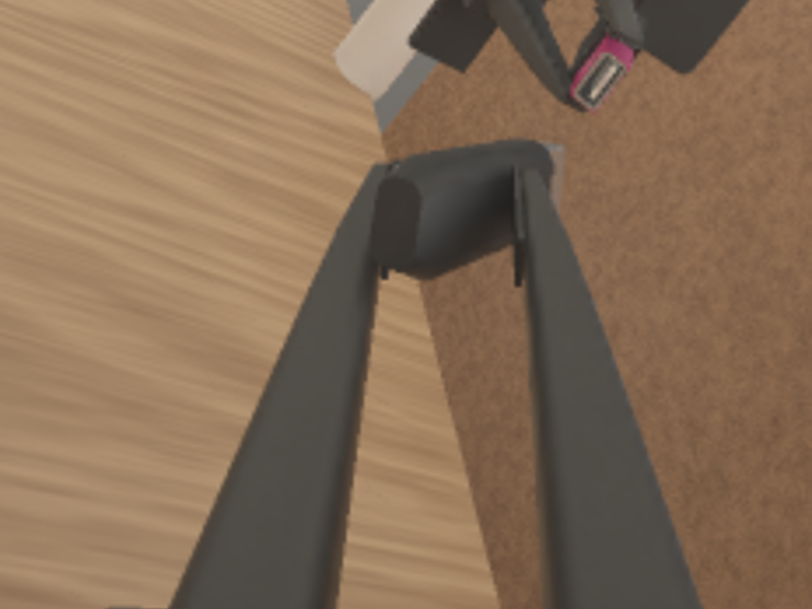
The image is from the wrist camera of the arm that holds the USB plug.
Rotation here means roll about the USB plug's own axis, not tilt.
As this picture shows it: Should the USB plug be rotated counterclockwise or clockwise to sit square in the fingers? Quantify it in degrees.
7 deg counterclockwise
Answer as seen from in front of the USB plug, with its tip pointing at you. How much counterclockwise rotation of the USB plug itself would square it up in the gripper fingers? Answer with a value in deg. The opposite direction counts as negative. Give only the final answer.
-7
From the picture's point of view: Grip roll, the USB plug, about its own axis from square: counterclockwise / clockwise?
Clockwise
